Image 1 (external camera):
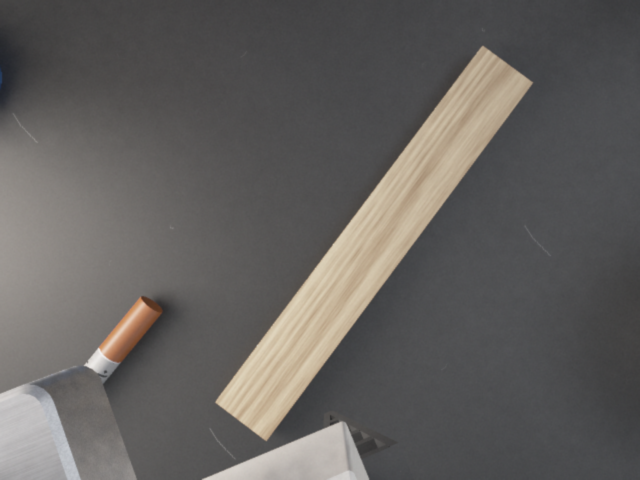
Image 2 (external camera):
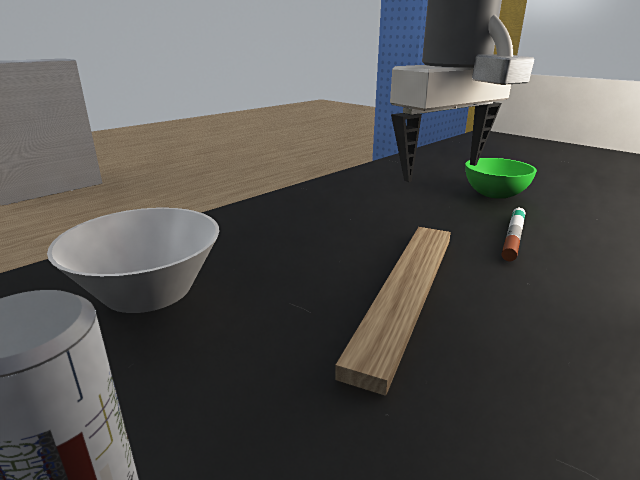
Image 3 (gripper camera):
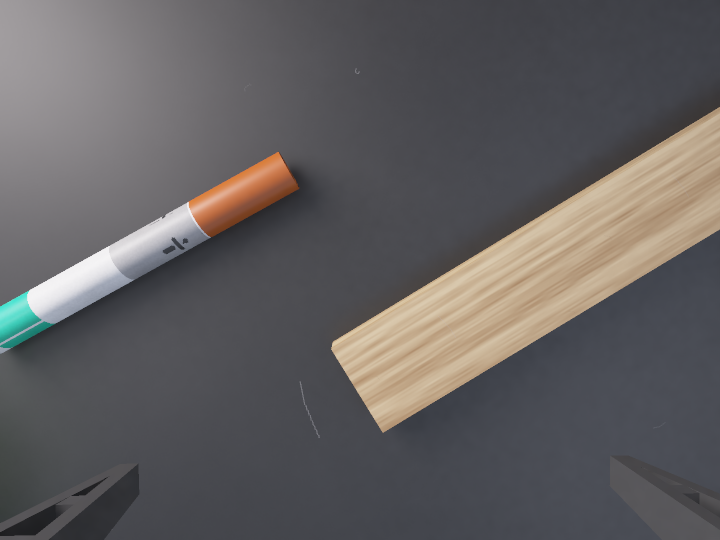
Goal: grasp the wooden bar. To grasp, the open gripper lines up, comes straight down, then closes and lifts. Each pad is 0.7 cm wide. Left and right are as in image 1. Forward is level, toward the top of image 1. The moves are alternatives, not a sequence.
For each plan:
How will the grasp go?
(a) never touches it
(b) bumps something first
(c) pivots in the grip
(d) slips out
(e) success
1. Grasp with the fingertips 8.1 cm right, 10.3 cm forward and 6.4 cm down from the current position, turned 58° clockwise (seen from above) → a
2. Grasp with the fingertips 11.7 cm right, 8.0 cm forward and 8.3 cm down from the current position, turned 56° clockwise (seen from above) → b
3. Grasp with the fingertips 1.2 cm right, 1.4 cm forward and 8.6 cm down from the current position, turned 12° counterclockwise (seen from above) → b
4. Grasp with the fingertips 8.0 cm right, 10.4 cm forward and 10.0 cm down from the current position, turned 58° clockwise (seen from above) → b
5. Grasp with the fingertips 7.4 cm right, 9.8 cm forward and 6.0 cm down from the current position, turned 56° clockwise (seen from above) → a
